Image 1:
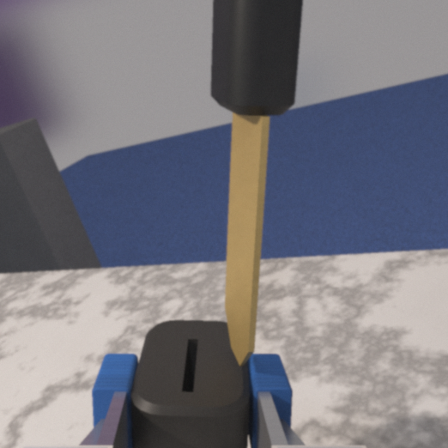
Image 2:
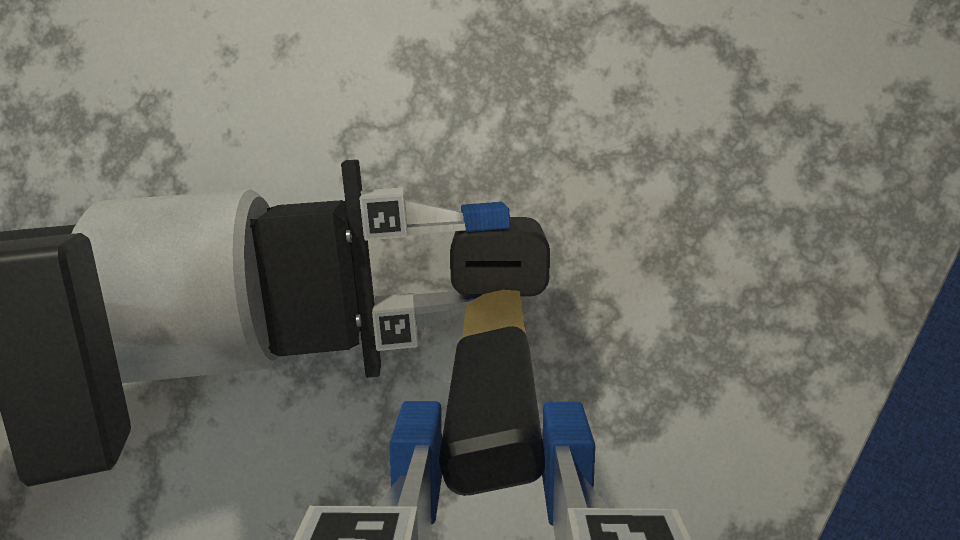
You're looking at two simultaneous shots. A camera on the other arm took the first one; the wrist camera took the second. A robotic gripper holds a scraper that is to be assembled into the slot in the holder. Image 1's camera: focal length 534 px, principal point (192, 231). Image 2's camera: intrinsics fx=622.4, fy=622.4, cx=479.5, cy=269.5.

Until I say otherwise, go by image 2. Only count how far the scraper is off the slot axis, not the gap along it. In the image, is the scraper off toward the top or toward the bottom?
Bottom
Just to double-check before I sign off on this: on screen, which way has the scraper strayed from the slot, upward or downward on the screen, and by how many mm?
Downward, 11.2 mm
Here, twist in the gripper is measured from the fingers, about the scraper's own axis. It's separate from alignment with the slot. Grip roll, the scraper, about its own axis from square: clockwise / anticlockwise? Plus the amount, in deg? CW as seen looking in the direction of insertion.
anticlockwise, 14°
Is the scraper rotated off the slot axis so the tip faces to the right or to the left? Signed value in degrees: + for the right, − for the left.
0
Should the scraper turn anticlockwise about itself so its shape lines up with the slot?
no
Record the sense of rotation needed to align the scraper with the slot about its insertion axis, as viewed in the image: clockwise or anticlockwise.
clockwise
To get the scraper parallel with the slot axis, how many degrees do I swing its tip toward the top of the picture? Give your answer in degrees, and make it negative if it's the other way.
-1
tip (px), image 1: (236, 356)
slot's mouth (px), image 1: (190, 363)
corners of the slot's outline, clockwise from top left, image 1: (188, 339), (198, 339), (193, 392), (181, 391)
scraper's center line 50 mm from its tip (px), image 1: (247, 150)
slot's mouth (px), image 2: (493, 264)
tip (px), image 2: (493, 292)
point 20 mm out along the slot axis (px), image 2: (493, 276)
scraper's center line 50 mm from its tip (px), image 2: (493, 338)
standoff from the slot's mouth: 2.2 mm
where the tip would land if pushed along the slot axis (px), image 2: (493, 291)
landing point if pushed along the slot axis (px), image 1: (236, 364)
